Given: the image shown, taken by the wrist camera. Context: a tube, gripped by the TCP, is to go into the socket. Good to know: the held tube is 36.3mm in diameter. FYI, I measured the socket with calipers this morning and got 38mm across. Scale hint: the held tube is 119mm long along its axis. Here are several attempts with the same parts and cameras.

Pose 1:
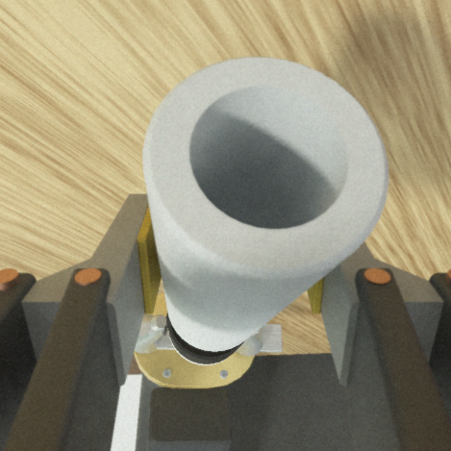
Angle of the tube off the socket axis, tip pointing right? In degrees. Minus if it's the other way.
0
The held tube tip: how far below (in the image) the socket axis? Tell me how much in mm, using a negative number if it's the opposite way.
3.0
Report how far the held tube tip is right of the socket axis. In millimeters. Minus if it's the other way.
-0.9
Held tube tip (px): (215, 301)
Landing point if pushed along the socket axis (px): (207, 321)
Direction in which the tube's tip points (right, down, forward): [-0.10, 0.38, 0.92]

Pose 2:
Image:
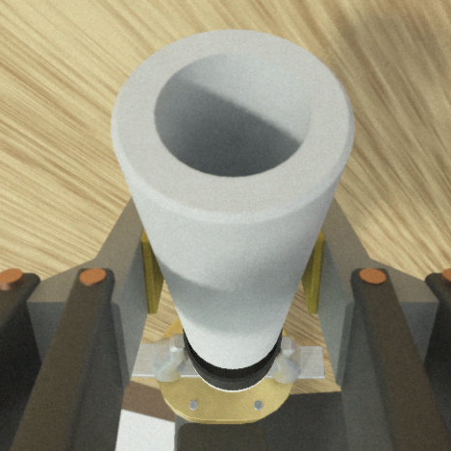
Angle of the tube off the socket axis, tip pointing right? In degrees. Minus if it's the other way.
0
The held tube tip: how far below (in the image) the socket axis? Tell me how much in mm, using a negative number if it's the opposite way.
0.0
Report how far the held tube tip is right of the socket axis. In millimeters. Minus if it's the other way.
0.0
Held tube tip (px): (232, 317)
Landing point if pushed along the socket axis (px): (232, 329)
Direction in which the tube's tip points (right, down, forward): [0.00, 0.48, 0.88]

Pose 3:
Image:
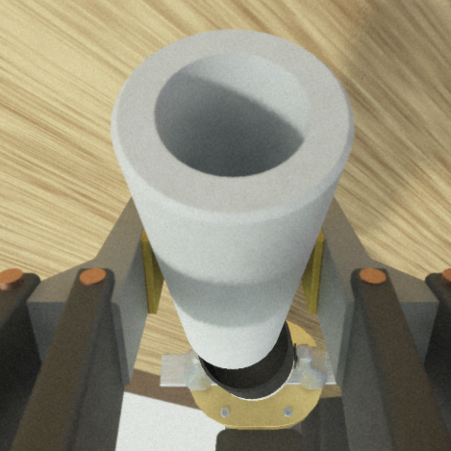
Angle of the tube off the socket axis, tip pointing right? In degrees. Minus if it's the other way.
-9
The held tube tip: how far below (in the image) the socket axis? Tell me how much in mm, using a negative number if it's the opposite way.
-2.5
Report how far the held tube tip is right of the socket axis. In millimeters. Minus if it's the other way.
0.2
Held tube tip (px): (232, 317)
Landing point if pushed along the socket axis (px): (243, 335)
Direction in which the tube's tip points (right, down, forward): [0.00, 0.48, 0.88]
